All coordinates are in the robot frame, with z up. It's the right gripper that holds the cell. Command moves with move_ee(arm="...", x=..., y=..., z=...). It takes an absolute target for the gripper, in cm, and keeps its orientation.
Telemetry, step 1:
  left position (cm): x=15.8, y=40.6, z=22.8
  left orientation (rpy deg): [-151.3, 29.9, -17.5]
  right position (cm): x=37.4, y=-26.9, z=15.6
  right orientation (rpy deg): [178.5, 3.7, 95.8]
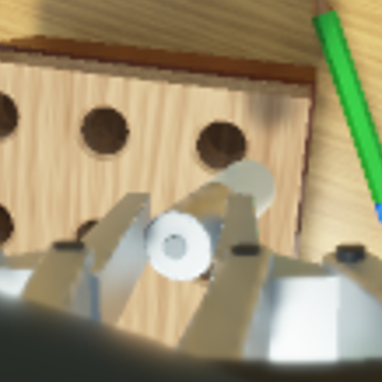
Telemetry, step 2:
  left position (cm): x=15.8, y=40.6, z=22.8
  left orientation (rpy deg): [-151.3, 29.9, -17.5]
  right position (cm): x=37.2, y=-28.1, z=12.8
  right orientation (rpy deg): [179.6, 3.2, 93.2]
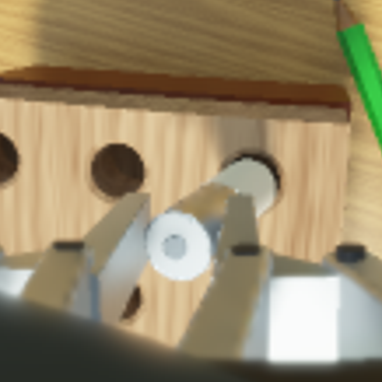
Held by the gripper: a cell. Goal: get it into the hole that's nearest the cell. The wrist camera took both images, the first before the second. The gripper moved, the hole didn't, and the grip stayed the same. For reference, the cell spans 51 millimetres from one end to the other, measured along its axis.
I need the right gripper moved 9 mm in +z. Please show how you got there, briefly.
Now at x=37.2, y=-28.1, z=12.8
Move by x=0.0, y=0.0, z=0.9
x: 37.2 + 0.0 = 37.2
y: -28.1 + 0.0 = -28.1
z: 12.8 + 0.9 = 13.7
Final answer: move_ee(arm="right", x=37.2, y=-28.1, z=13.7)

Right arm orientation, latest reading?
[179.6, 3.2, 93.2]
